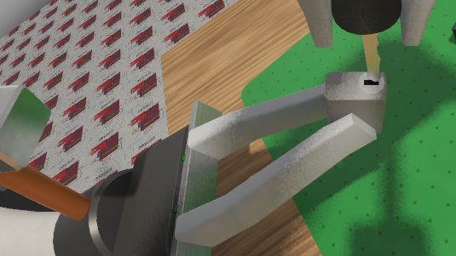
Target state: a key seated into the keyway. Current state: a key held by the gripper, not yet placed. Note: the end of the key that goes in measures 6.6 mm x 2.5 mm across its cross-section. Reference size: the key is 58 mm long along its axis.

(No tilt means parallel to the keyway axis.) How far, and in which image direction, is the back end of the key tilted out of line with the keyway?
8° to the left

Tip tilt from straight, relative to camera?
5° toward the camera.

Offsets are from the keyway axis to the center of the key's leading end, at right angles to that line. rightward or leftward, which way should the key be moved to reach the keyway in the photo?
leftward

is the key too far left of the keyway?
no
